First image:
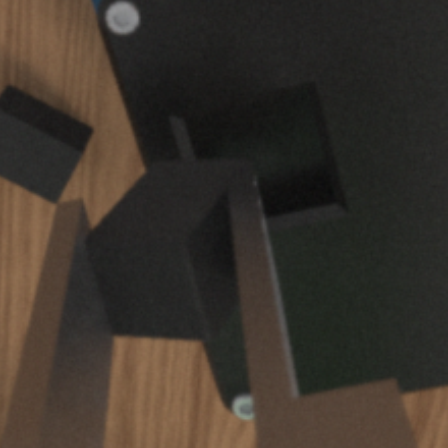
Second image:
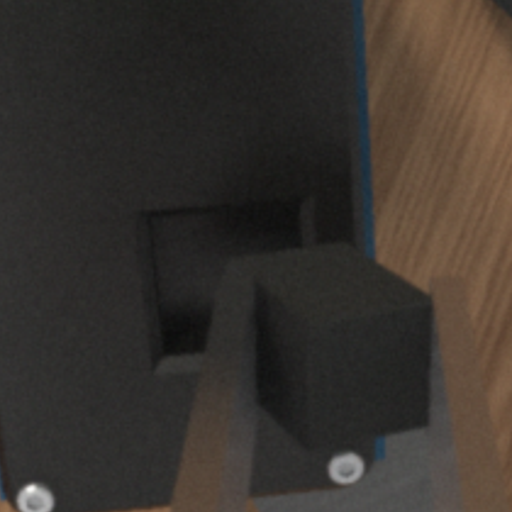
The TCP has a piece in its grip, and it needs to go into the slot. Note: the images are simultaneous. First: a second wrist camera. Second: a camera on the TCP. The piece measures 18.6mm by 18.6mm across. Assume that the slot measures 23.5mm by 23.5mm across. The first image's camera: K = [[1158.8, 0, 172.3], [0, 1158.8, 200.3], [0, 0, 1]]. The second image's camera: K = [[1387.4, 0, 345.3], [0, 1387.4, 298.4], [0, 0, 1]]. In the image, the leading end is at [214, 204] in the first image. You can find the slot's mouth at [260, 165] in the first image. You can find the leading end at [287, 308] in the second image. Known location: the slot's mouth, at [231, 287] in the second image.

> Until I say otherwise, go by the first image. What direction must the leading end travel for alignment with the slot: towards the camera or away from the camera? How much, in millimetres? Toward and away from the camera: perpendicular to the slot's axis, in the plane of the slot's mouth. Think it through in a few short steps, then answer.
The first image: leading end at [214, 204], slot at [260, 165]
The second image: leading end at [287, 308], slot at [231, 287]
Let g be the gap along the axis, d the offset away from the first image's camera, and s the offset to the right in the first image
s ≈ -7.0 mm
In the first image it looks 7.8 mm out along the axis: 0.4 g + 0.91 d + 0.04 s = 7.8
In the second image it looks 4.2 mm out along the axis: 0.37 g - 0.84 d - 0.39 s = 4.2
Solving: g = 12.1 mm, d = 3.6 mm
So: 3.6 mm towards
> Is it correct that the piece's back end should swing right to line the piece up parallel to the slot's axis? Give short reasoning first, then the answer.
Leading end at [214, 204]
20 mm back along its center line: [168, 264]
If it were straight, that would be at [204, 257]
The difference has a component of 35.5 px left
At about 6.11 px/mm, that's 35.5 / 6.11 = 5.8 mm
Its back end leans asin(5.8 / 20) = 17° that way, so its leading end points right
So: Yes
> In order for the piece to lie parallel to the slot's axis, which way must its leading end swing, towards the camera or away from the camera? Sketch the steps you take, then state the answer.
Leading end at [214, 204]
20 mm back along its center line: [168, 264]
If it were straight, that would be at [204, 257]
The difference has a component of 15.6 px away from the camera
At about 5.36 px/mm, that's 15.6 / 5.36 = 2.9 mm
Its back end leans asin(2.9 / 20) = 8° that way, so its leading end points towards the camera
So: Away
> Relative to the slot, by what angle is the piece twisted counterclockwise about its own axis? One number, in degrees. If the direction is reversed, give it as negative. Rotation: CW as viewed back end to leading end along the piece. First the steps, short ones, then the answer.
Across its leading end, its midline runs from [203, 161] to [225, 246]
Matched to the slot, that would run from [201, 161] to [227, 246]
So it's rolled about 4° clockwise
So: -4
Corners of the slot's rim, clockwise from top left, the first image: [181, 122], [306, 93], [336, 208], [216, 233]
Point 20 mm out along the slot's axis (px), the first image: [254, 212]
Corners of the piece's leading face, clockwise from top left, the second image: [230, 261], [339, 244], [340, 353], [234, 372]
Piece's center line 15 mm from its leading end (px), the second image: [329, 342]
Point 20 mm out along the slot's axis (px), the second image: [237, 338]
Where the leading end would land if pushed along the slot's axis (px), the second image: [280, 279]
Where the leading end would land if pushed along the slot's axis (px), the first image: [220, 177]
